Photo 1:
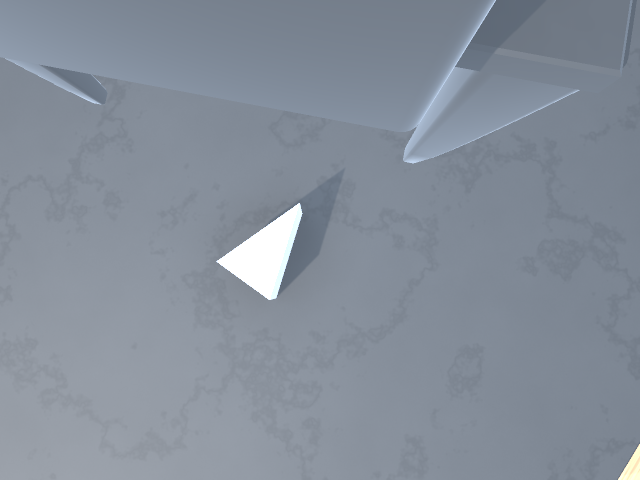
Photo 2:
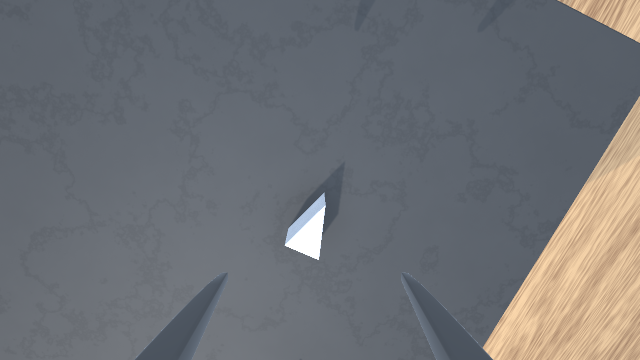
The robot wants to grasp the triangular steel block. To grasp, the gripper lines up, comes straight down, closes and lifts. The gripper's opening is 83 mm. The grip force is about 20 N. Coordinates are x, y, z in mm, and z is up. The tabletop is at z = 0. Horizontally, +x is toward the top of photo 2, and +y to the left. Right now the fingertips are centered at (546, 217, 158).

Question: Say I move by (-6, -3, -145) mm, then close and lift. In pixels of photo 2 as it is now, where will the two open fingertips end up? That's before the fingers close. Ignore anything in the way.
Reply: (272, 200) and (363, 200)

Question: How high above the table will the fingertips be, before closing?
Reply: 13 mm

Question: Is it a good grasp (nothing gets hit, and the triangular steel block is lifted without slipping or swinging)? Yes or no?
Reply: Yes

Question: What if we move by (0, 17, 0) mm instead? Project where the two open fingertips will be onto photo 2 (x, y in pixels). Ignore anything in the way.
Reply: (193, 276) and (366, 276)

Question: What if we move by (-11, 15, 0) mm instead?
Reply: (197, 296) and (368, 296)

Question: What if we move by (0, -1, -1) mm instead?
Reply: (229, 274) and (401, 275)

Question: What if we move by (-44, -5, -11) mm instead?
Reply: (248, 338) and (400, 338)

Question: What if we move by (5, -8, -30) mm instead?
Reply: (255, 241) and (402, 241)

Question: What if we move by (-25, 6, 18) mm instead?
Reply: (208, 348) and (395, 347)

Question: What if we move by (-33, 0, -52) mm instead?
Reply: (251, 281) and (378, 281)

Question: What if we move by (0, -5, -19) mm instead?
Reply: (246, 258) and (401, 258)
